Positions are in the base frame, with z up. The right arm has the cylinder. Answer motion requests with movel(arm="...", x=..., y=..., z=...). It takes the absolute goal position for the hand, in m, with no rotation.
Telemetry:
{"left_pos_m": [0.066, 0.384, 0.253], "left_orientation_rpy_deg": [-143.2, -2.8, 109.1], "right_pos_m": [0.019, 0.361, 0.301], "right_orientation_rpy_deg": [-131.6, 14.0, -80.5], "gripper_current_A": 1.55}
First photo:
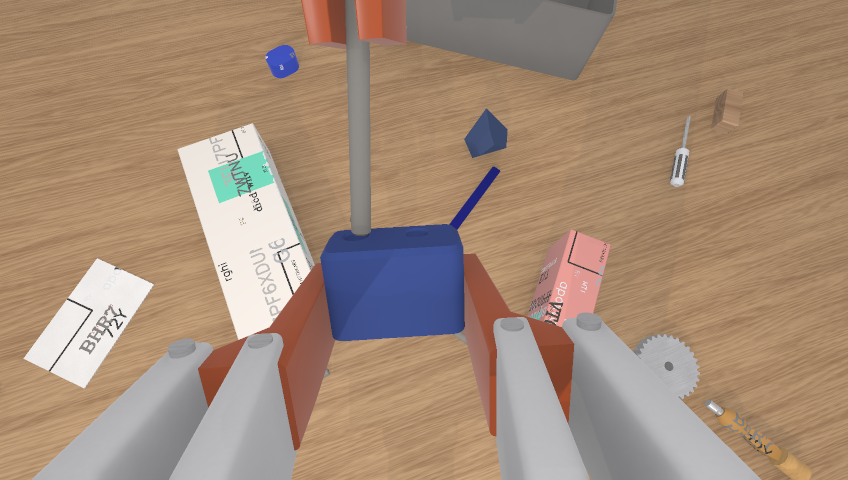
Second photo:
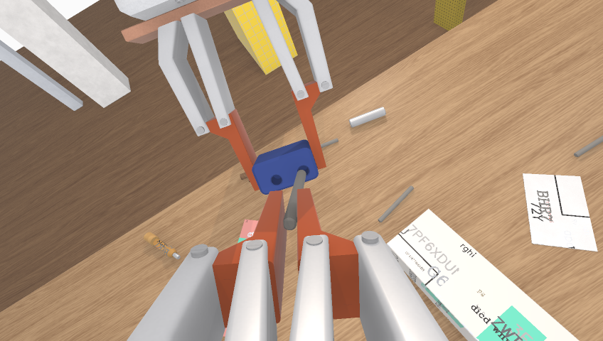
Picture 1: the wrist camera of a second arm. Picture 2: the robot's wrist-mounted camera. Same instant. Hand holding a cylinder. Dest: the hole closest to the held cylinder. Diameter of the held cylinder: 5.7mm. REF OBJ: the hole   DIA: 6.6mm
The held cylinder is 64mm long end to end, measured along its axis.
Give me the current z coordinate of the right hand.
0.301
